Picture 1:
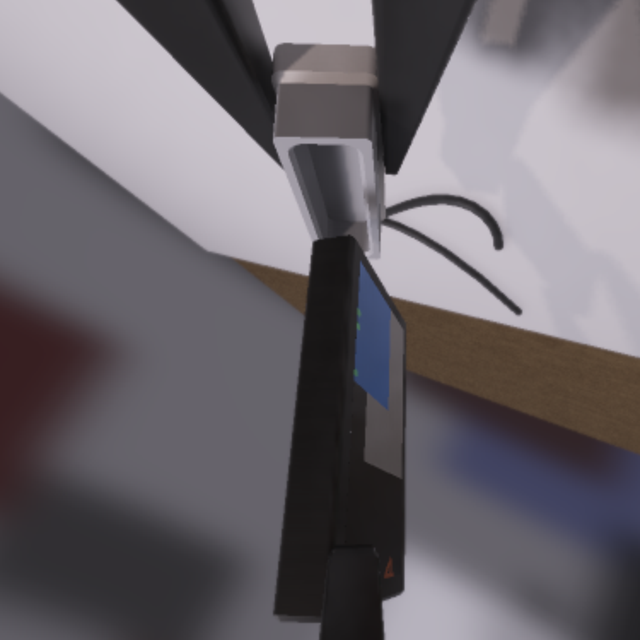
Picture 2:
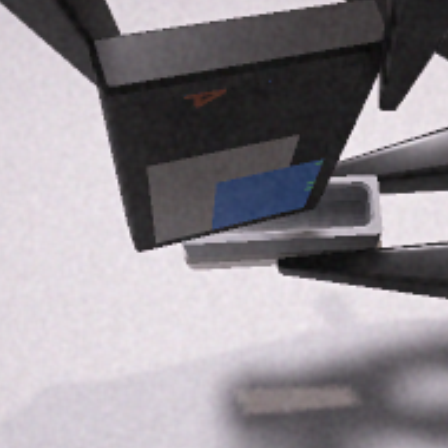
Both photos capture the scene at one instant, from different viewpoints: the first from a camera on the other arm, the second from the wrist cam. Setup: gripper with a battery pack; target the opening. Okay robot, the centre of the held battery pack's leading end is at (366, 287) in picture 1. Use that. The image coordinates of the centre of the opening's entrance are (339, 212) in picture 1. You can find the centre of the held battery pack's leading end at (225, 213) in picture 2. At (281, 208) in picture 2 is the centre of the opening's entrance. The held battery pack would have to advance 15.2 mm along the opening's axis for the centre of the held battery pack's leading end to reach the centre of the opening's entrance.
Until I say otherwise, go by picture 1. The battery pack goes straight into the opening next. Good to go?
Not yet. Swing the battery pack's rear end 9° further from the camera, pivoting on its leading end. Turn it 15° clockwise, as seen from its rear end. Shift the battery pack 8 mm to the left and 16 mm nearer to the camera. Then guide it straight in.

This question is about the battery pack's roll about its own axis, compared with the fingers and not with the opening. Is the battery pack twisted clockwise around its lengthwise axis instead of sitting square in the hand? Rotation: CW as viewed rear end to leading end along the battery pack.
no

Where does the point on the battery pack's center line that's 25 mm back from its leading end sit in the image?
(363, 368)

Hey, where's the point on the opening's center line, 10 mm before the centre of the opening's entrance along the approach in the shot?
(337, 247)

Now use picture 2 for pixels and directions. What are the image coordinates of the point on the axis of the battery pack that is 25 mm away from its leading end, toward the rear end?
(231, 175)

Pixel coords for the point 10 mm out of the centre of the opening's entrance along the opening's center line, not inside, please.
(280, 196)

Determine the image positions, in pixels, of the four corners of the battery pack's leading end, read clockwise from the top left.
(130, 220), (304, 180), (313, 206), (139, 250)

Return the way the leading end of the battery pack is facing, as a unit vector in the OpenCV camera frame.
[-0.24, 0.26, 0.94]

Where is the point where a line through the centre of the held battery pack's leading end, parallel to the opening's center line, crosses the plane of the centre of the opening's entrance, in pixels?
(230, 231)

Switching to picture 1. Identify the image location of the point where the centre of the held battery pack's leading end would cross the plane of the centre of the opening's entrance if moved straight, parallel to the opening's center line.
(368, 239)
